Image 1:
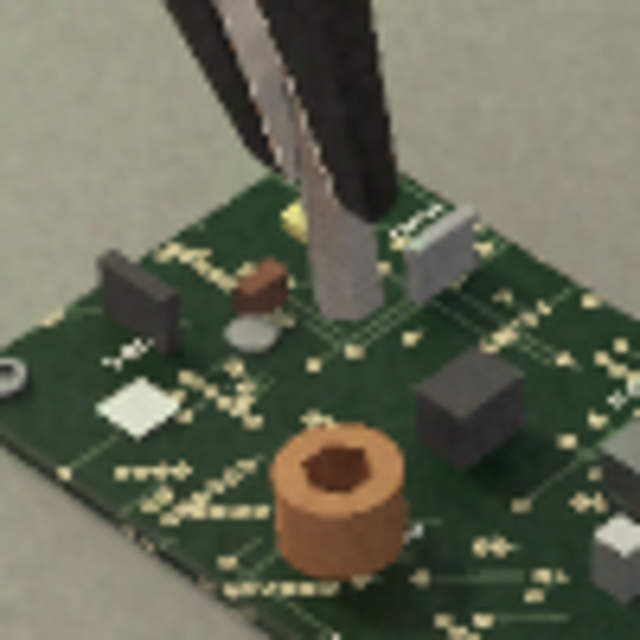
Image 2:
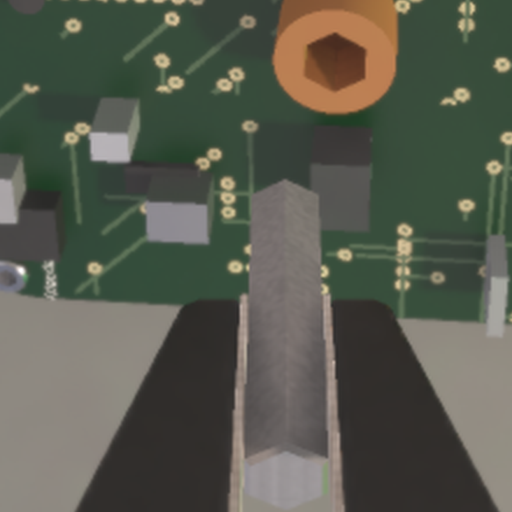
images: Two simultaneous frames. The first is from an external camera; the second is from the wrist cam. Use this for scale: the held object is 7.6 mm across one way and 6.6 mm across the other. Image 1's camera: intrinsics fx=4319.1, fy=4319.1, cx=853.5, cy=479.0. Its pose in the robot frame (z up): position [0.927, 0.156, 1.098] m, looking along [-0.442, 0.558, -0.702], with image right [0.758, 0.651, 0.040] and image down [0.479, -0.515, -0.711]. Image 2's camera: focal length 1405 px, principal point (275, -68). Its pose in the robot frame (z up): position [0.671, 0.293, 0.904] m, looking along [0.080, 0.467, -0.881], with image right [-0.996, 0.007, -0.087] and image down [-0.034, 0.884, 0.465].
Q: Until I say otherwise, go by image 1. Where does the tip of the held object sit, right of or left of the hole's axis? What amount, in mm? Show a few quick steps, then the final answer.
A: Tip at (349, 303), hole at (338, 469)
Gap along the axis ≈ 26.7 mm
Pushed straight in, it lands at (359, 486)
Its miss has a component of 20.4 px right
Scale that way ≈ 9.29 px/mm
Offset = 20.4 / 9.29 = 2.2 mm
=> 2.2 mm right
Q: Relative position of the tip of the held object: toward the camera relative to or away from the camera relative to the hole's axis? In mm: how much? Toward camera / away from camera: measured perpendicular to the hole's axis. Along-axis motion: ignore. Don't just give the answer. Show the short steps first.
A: Image 1: tip at (349, 303), hole at (338, 469)
Image 2: tip at (285, 207), hole at (334, 62)
Let g be the gap along the axis, d the offset away from image 1's camera, and s the offset to the right in image 1
s ≈ 2.2 mm
In image 1 it looks 17.1 mm out along the axis: 0.71 g + 0.7 d = 17.1
In image 2 it looks -3.6 mm across the axis (right is positive): 0.78 d - 0.62 s = -3.6
Solving: g = 26.9 mm, d = -2.9 mm
=> 2.9 mm toward
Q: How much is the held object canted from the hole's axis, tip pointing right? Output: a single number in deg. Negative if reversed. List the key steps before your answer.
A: Tip at (349, 303)
10 mm back along its center line: (339, 227)
If it were straight, that would be at (344, 230)
The difference has a component of 5.6 px left
At about 9.84 px/mm, that's 5.6 / 9.84 = 0.6 mm
Its tail end leans asin(0.6 / 10) = 3° that way, so its tip points right
=> 3
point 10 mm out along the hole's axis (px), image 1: (333, 402)
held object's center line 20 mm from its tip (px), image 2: (285, 355)
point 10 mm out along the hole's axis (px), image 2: (329, 112)
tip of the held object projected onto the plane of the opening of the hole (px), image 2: (303, 59)
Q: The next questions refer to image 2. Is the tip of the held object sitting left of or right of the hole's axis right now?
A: left
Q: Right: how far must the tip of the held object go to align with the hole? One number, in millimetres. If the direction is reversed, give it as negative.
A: 3.6
